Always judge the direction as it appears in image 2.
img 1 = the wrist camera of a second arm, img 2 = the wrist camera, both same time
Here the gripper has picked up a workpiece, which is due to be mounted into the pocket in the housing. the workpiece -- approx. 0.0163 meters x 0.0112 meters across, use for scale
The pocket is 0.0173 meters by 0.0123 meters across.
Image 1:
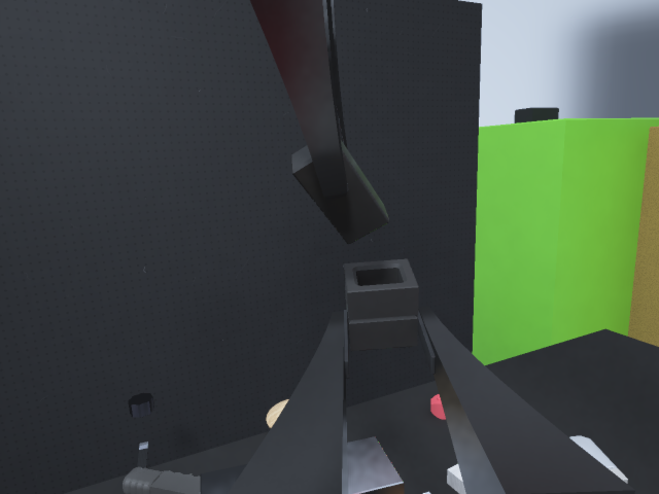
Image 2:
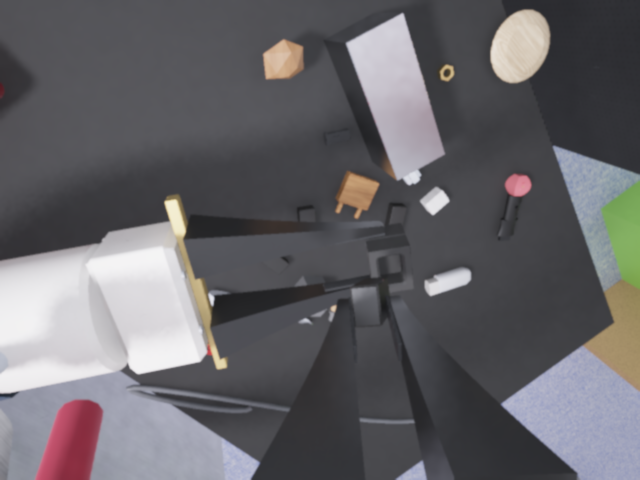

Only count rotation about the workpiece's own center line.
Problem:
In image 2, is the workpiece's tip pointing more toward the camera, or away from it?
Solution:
away

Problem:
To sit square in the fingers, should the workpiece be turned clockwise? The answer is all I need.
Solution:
yes
